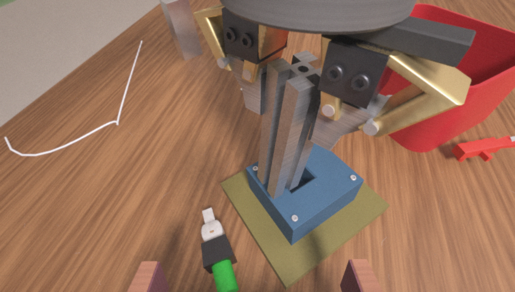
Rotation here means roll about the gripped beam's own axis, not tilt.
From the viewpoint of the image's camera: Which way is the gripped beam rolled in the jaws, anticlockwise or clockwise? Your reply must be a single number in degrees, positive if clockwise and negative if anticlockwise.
19
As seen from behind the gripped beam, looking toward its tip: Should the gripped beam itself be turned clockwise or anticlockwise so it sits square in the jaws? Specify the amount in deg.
anticlockwise, 19 degrees
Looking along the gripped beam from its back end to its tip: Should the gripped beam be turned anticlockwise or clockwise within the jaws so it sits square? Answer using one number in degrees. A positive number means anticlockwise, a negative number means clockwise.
19
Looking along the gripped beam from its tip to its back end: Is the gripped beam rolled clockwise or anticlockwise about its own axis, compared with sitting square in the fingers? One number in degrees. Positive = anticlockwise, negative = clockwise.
19
